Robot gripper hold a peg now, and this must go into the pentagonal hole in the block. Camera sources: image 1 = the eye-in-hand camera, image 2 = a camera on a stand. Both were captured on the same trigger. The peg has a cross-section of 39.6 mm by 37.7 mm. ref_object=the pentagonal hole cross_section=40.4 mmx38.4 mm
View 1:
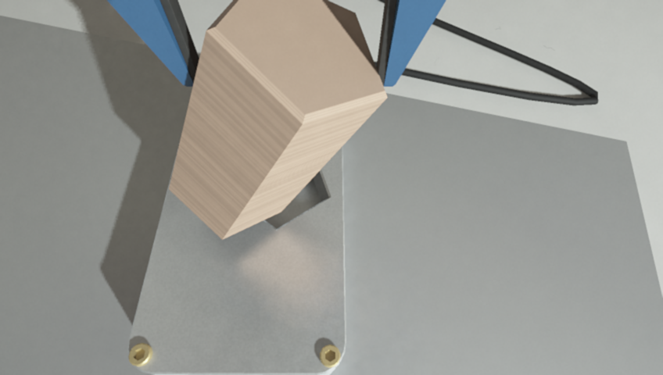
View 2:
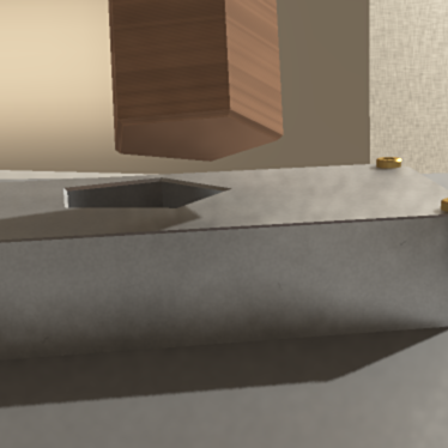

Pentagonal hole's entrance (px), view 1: (280, 181)
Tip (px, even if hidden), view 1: (230, 186)
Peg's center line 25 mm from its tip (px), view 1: (248, 153)
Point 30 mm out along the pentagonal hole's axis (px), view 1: (275, 136)
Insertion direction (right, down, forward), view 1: [-0.05, 0.50, 0.86]
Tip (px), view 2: (192, 140)
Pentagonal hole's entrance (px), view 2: (140, 193)
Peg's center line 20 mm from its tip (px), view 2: (188, 53)
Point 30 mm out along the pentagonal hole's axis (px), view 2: (131, 63)
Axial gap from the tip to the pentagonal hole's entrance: 14 mm
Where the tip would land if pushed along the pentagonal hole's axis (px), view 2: (195, 203)
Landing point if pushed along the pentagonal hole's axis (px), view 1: (236, 204)
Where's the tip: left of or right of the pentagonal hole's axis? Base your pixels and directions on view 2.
Right
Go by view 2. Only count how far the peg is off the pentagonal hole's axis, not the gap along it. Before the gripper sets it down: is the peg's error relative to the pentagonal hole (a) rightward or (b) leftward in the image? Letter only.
a
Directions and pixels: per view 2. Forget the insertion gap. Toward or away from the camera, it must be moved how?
Away from the camera
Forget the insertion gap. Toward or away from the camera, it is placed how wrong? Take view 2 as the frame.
Too much toward the camera
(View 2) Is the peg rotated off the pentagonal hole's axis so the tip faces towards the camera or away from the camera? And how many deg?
23° towards
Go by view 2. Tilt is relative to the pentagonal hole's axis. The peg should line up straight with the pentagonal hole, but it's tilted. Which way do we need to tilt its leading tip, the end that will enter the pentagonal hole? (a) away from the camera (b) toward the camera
a
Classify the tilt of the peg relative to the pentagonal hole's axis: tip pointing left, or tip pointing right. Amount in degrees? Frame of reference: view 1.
21° left
